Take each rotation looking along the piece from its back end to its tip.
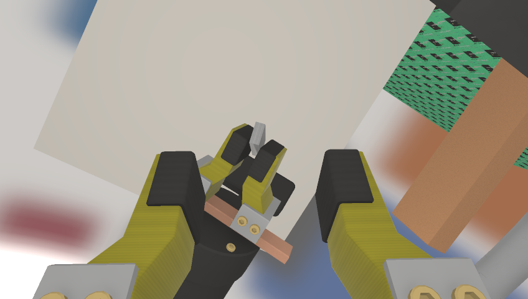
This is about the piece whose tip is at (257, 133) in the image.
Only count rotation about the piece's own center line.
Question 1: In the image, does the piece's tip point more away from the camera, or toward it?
Toward
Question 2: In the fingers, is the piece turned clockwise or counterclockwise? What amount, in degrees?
16 degrees clockwise
